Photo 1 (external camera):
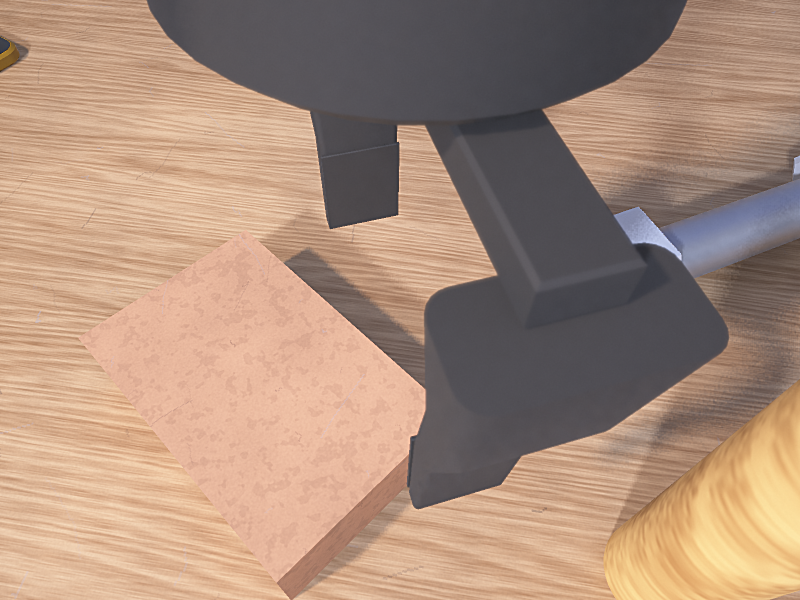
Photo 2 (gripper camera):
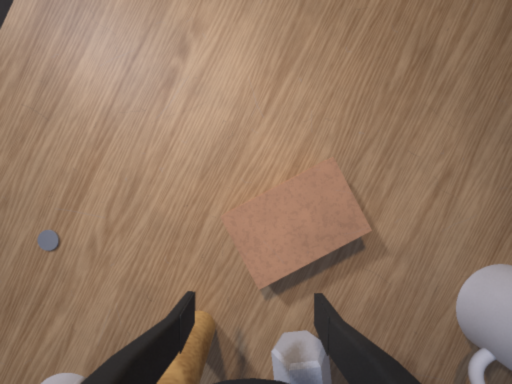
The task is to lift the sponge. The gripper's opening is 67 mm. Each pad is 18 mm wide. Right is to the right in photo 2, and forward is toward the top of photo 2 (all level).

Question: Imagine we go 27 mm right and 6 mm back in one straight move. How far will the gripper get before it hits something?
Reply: All the way
